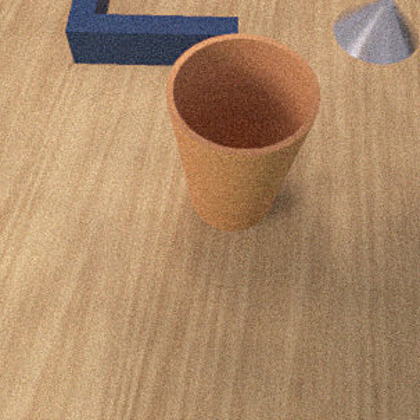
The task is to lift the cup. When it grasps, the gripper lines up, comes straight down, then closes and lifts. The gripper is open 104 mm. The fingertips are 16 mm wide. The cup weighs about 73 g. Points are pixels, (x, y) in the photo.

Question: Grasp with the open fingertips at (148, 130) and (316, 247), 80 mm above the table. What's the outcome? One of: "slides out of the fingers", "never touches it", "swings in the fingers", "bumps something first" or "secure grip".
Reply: slides out of the fingers
